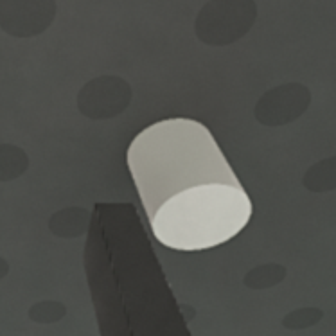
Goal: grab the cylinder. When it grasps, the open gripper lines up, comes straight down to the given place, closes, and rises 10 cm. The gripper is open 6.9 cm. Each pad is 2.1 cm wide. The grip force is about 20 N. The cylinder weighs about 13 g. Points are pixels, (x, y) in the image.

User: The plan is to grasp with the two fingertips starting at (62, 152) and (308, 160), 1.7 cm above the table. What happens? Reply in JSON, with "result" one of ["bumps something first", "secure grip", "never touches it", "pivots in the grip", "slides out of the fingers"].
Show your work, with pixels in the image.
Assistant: Way in: clear.
The fingers overlap it by 1.1 cm from their tips.
Width at the pads: 2.5 cm
Once gripped, the pads press on it about 10° from head-on.
Weight: about 13 g
Center of mass: (184, 182), 0.8 cm horizontally from the middle of where it's gripped
The pads can hold that.
Answer: {"result": "secure grip"}
